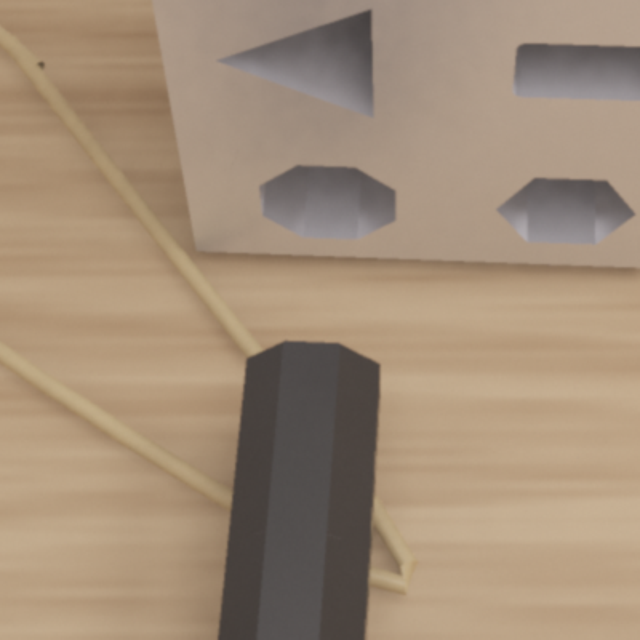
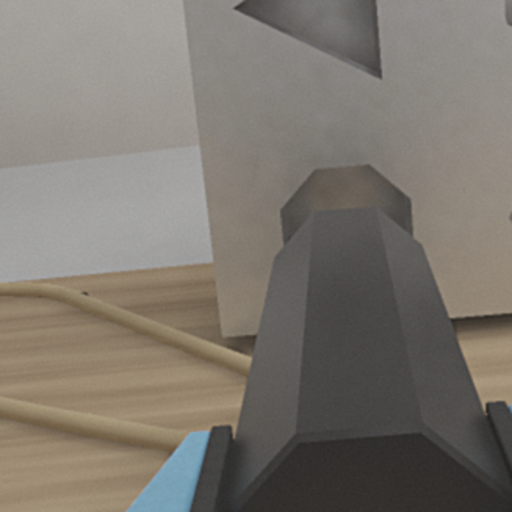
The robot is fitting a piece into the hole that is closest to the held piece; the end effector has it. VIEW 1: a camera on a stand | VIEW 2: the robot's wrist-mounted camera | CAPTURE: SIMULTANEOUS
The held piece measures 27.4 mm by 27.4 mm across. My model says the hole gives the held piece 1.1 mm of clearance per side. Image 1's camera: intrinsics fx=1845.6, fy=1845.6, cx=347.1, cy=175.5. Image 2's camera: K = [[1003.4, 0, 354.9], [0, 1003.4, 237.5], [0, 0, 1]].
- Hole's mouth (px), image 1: [328, 203]
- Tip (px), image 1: [314, 371]
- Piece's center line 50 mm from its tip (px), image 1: [296, 604]
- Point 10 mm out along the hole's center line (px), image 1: [325, 242]
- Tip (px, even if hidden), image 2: [350, 279]
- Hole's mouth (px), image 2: [347, 231]
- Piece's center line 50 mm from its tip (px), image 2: [357, 377]
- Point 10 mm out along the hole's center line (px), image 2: [348, 241]
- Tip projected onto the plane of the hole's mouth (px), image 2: [346, 230]
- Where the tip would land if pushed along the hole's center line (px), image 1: [326, 202]

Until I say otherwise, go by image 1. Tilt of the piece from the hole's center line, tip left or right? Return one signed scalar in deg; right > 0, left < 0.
0
